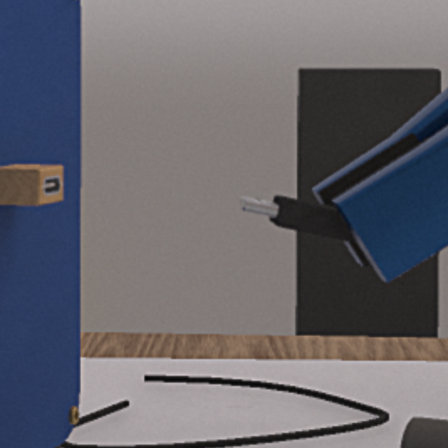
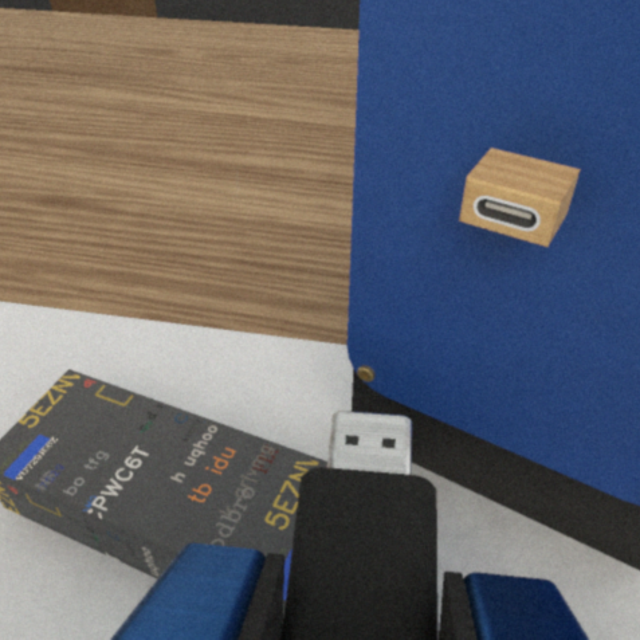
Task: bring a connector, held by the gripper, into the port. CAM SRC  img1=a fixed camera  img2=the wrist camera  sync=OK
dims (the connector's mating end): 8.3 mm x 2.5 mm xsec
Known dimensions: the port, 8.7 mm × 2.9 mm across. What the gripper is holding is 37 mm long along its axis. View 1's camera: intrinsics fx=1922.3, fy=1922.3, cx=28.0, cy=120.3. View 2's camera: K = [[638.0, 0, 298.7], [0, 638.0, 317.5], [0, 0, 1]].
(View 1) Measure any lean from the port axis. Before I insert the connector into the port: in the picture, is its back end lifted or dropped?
Dropped
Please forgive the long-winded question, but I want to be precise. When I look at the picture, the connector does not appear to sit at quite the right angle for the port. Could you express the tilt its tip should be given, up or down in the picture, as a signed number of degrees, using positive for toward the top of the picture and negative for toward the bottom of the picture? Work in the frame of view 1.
-10°
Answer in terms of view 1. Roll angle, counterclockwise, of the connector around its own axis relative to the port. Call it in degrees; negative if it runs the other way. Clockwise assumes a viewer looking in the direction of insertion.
-2
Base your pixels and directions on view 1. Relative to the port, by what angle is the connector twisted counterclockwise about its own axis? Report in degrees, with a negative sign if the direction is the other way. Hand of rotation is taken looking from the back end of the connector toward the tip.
-2
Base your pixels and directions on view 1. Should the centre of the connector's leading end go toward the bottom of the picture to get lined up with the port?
No
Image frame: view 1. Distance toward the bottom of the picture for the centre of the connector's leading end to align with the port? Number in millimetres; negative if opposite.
-2.1
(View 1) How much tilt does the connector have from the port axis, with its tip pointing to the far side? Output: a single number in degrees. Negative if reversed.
-26
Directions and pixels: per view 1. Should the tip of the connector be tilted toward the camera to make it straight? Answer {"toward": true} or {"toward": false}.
{"toward": false}
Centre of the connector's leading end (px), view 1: [241, 203]
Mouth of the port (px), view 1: [51, 185]
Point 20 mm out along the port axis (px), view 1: [141, 188]
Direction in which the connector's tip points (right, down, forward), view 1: [-0.98, -0.21, -0.04]
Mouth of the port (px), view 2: [506, 213]
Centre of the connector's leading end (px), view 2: [371, 417]
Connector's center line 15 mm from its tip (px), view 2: [363, 565]
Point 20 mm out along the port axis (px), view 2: [452, 289]
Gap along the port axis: 41.3 mm
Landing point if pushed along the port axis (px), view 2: [503, 226]
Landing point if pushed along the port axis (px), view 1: [52, 195]
